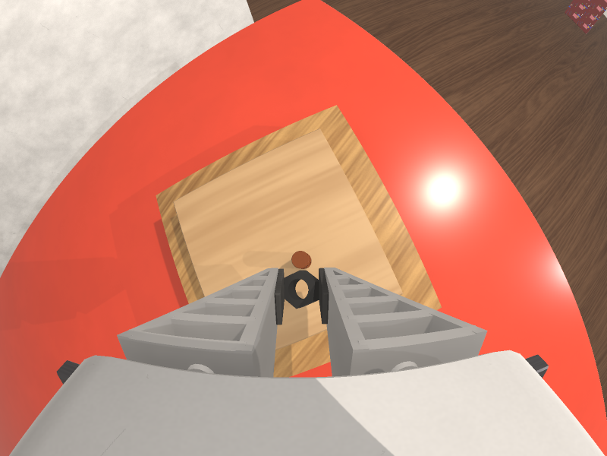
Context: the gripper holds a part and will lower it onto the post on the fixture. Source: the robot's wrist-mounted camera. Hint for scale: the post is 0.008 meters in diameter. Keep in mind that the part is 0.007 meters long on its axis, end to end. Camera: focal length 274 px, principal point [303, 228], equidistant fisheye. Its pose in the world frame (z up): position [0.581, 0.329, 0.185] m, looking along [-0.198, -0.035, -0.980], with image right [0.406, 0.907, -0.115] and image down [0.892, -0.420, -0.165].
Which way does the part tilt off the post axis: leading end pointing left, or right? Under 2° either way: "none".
right
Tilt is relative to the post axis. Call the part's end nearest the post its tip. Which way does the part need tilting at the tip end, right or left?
Left
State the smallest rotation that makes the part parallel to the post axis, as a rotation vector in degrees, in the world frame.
[-14, 7, 0]
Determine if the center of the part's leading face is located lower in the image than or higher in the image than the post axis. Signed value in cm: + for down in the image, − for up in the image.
1.22
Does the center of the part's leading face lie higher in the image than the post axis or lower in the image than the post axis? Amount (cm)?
1.22 cm lower
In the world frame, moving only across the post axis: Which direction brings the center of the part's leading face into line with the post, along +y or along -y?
+y
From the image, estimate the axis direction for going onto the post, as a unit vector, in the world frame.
[0.00, 0.00, -1.00]
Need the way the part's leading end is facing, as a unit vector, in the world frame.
[0.12, 0.25, -0.96]
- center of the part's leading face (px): [304, 288]
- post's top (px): [300, 259]
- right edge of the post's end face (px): [308, 259]
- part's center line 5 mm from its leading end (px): [300, 289]
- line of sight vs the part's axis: 22°
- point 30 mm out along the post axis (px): [288, 254]
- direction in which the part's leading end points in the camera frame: [0.38, 0.16, 0.91]
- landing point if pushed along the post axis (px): [307, 287]
